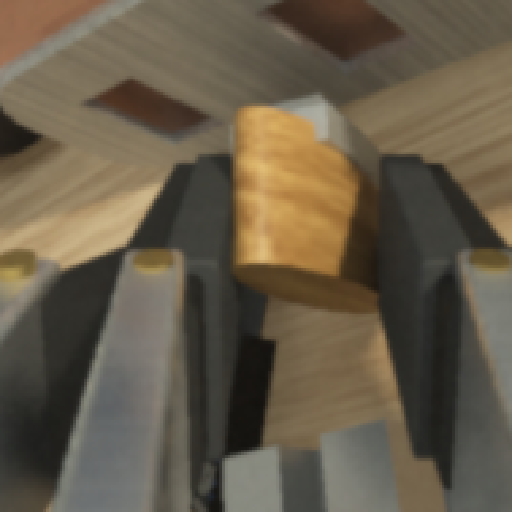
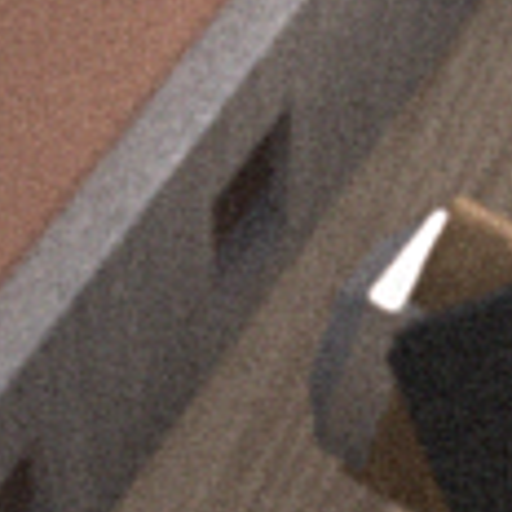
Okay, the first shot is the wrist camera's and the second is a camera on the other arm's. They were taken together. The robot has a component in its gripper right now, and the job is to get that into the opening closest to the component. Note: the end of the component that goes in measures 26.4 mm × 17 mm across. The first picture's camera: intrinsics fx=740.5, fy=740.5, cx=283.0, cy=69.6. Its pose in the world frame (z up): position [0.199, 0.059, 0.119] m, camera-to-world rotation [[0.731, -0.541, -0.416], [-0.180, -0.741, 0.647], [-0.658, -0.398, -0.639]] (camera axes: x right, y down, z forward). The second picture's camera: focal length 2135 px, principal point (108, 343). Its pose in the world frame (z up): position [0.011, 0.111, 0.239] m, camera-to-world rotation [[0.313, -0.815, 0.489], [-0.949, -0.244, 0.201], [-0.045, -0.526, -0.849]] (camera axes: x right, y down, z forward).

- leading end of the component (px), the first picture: (311, 116)
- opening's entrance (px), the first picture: (339, 29)
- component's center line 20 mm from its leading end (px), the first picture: (316, 228)
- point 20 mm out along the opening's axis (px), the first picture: (342, 126)
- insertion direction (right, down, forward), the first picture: [0.01, -0.85, 0.52]
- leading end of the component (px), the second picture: (342, 311)
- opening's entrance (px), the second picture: (251, 216)
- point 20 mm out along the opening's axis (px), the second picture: (398, 289)
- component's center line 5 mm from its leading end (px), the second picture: (379, 332)
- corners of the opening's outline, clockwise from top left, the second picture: (292, 96), (286, 229), (213, 330), (212, 202)
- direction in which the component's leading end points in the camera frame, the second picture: [-0.83, -0.49, 0.26]
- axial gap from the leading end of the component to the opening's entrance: 16.1 mm
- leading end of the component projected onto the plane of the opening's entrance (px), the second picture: (224, 252)
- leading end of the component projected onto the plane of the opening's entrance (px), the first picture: (311, 40)
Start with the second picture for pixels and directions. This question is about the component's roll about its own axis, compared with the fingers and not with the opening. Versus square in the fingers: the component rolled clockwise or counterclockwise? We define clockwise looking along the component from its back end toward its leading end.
counterclockwise
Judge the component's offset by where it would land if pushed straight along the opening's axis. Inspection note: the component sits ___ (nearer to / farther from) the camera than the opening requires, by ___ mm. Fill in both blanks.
Nearer to, 3.6 mm
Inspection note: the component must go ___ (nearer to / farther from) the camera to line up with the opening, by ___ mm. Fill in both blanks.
Farther from, 3.6 mm
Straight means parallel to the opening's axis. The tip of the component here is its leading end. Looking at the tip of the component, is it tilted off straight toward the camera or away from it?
Toward
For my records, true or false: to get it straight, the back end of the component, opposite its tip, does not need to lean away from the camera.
True
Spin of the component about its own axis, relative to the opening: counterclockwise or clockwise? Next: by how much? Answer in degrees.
14° clockwise
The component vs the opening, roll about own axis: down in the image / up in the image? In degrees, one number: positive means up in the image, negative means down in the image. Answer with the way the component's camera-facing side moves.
14
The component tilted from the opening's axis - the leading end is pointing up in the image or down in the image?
up
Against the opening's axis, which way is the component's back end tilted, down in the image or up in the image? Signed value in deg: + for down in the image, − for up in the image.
3
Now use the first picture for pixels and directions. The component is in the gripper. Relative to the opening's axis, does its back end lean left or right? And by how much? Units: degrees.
2° right
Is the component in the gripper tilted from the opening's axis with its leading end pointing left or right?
left
